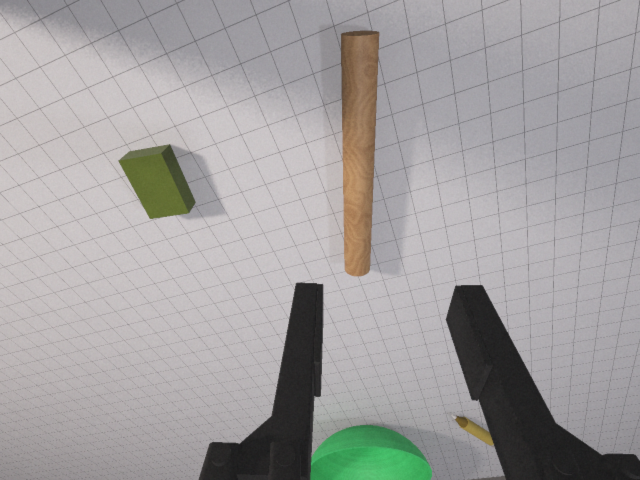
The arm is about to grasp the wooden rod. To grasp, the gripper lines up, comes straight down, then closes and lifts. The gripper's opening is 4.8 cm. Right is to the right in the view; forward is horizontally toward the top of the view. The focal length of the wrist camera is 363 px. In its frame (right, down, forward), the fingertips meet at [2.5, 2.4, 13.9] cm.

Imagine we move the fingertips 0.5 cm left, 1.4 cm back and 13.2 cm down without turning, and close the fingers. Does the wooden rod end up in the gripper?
No

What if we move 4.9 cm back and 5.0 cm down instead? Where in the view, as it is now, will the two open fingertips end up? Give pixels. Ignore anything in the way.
[325, 297] and [409, 299]

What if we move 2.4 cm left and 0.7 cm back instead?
[263, 311] and [384, 313]

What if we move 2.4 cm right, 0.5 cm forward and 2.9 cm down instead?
[380, 245] and [491, 246]

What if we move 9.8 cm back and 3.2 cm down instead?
[323, 376] and [402, 377]

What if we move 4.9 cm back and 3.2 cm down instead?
[324, 322] and [414, 324]

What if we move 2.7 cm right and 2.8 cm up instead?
[404, 365] and [557, 368]

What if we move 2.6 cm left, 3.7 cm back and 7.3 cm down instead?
[283, 255] and [362, 256]

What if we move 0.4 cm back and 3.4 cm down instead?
[325, 254] and [429, 255]
